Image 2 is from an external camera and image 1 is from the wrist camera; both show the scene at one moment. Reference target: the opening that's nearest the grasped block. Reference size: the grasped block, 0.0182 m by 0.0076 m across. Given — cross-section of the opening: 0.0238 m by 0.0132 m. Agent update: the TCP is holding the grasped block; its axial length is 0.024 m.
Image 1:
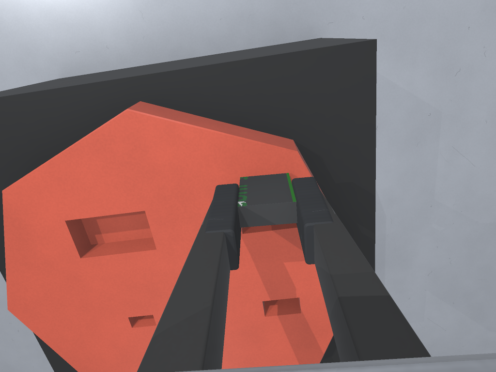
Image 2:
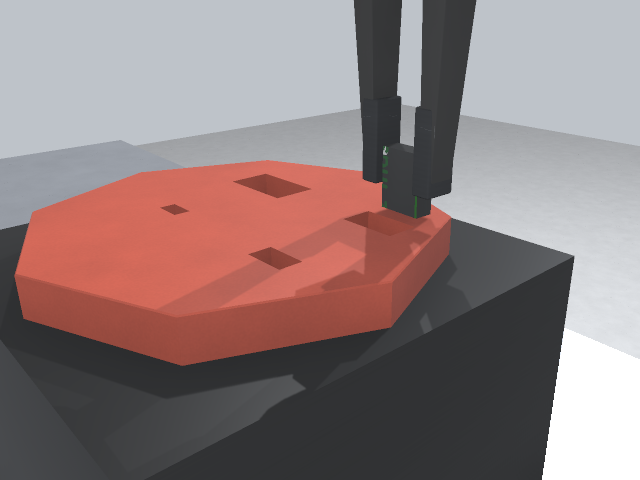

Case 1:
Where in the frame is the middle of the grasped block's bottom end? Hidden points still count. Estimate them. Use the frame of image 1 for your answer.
(265, 184)

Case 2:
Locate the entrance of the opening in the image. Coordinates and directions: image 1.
(269, 216)

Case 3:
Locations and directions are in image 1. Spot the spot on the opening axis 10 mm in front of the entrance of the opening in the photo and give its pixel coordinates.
(270, 229)

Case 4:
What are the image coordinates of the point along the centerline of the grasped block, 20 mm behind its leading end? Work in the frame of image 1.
(267, 209)

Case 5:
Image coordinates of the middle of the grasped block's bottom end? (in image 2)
(405, 210)

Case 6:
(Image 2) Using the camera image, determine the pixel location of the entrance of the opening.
(378, 222)

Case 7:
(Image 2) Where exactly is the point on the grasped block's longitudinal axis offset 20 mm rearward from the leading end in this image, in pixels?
(407, 158)

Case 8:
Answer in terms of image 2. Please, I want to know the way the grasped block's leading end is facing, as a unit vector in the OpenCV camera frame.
[0.01, 0.93, 0.37]

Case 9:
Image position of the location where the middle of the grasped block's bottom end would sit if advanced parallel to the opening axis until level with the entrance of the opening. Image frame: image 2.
(405, 213)

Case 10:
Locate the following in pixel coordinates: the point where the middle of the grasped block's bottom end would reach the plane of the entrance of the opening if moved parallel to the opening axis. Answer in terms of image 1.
(265, 182)

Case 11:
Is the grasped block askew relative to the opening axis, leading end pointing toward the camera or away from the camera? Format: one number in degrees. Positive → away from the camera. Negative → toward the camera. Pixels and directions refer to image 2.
0

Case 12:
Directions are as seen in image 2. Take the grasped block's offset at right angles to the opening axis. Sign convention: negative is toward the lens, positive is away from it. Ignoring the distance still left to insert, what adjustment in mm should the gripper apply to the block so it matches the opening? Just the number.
-11

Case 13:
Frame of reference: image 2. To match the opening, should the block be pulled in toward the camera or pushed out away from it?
Pulled in

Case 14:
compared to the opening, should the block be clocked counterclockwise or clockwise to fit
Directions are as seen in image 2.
counterclockwise

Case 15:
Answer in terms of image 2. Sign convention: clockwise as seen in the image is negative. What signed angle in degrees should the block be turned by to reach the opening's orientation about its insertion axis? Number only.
2
